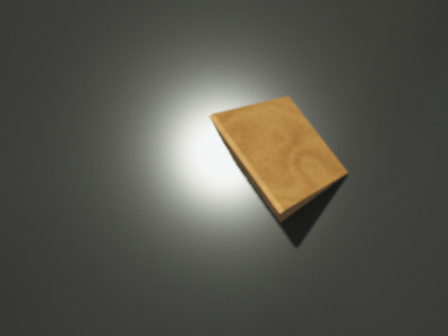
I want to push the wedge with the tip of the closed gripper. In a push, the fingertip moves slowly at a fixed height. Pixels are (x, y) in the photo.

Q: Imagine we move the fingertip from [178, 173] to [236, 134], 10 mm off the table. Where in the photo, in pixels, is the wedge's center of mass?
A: [274, 158]

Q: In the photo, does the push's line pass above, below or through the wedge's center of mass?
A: Above it

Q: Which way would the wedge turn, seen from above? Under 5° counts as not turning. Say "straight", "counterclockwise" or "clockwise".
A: clockwise
